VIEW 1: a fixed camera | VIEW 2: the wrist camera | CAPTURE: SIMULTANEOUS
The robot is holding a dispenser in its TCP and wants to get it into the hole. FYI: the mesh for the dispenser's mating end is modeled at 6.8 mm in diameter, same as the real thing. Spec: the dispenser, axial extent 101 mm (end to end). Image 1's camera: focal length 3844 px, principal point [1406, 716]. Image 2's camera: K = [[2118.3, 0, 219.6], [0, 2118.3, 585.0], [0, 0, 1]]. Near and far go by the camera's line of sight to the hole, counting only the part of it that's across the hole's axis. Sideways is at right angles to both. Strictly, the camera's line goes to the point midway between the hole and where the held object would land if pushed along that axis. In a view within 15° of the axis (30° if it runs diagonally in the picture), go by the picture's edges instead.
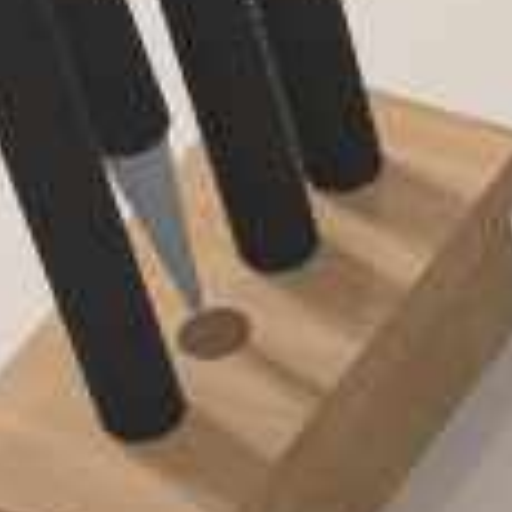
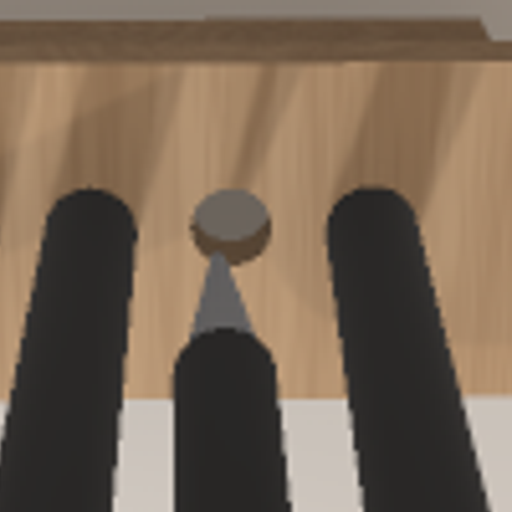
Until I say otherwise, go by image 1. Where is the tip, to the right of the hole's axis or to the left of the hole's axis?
left
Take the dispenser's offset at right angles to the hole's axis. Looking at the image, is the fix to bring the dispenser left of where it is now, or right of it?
The fix is to bring it right.
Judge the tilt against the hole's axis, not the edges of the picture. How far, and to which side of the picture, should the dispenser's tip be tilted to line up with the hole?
2.1° to the left
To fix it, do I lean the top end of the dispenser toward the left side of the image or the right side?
Right side
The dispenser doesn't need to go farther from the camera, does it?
No, it doesn't.
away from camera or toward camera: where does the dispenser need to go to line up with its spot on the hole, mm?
toward camera, 2.5 mm
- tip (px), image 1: [196, 307]
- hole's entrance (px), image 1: [214, 333]
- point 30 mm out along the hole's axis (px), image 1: [140, 106]
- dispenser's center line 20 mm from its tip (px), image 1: [139, 159]
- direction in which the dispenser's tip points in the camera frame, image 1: [0.02, 0.62, 0.78]
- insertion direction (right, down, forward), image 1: [-0.01, 0.62, 0.78]
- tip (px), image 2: [218, 259]
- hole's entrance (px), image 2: [231, 227]
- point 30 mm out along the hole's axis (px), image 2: [234, 359]
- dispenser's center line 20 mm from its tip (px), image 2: [223, 353]
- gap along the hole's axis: 1.6 mm
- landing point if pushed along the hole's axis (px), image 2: [217, 252]
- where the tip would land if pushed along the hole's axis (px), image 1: [200, 319]
